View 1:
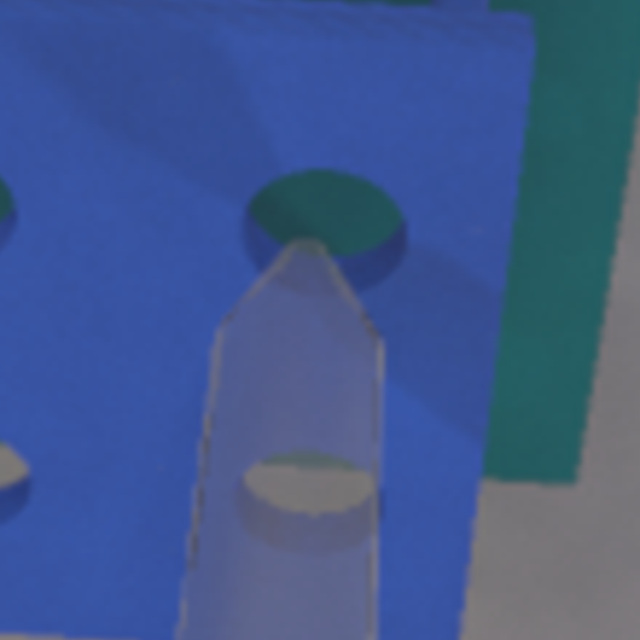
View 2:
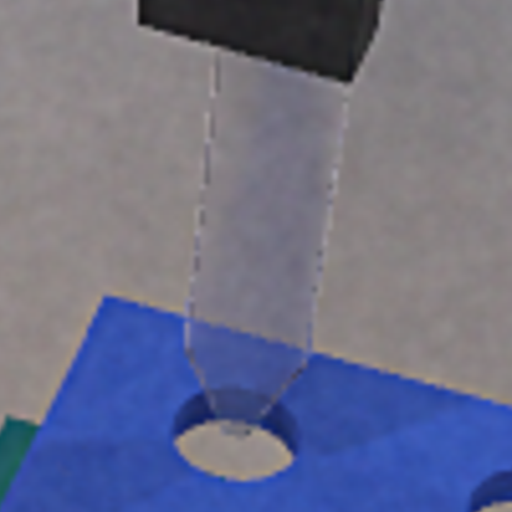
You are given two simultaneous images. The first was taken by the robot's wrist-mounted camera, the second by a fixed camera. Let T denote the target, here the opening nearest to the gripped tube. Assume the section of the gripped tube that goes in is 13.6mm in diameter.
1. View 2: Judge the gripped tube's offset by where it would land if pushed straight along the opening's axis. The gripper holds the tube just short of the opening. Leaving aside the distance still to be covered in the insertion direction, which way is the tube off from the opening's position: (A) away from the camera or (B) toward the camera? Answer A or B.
B

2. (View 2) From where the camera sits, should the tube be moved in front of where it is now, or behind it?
behind
